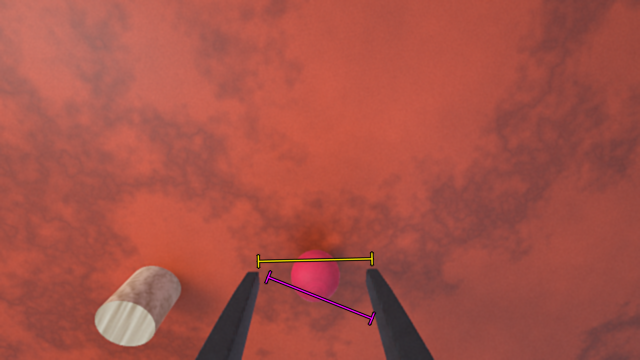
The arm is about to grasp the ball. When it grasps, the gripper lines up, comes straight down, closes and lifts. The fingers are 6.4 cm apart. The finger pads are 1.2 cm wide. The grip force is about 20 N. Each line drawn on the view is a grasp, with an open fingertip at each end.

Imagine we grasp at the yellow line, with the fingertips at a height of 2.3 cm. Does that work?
No
